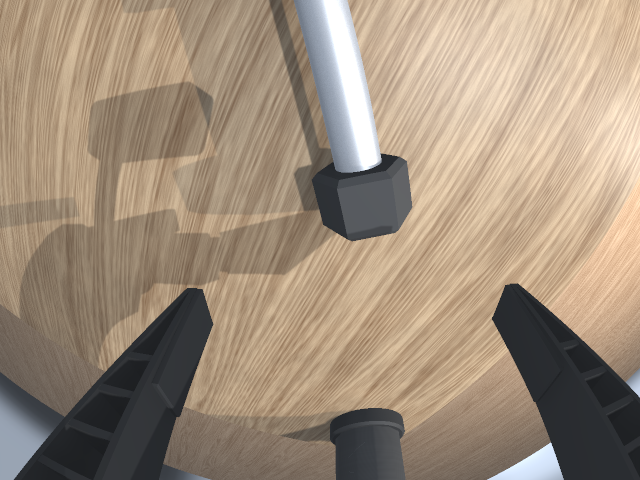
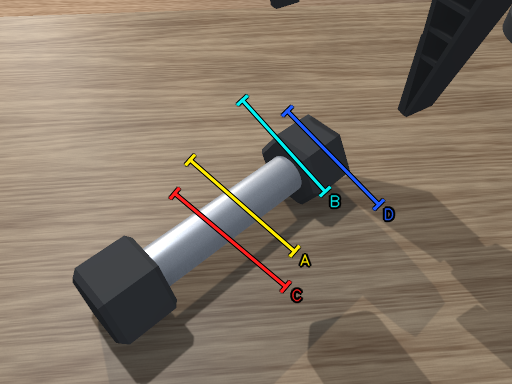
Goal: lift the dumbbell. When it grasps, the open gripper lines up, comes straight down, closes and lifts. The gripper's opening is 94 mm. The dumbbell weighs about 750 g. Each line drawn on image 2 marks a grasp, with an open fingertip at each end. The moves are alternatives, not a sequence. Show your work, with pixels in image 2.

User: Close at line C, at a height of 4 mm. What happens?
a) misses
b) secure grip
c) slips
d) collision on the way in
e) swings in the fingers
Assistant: Open fingertips: (174, 193) and (285, 286)
Way in: clear.
The fingers overlap it by 29 mm from their tips.
Width at the pads: 24 mm
Once gripped, the pads press on it head-on.
Weight: about 750 g
Center of mass: (224, 218), 0 mm horizontally from the middle of where it's gripped
The pads can hold that.
Answer: b

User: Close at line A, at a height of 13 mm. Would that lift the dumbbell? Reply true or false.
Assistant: Open fingertips: (190, 159) and (294, 251)
Way in: clear.
The fingers overlap it by 20 mm from their tips.
Width at the pads: 24 mm
Once gripped, the pads press on it head-on.
Weight: about 750 g
Center of mass: (224, 218), 18 mm horizontally from the middle of where it's gripped
The pads can hold that.
Answer: true
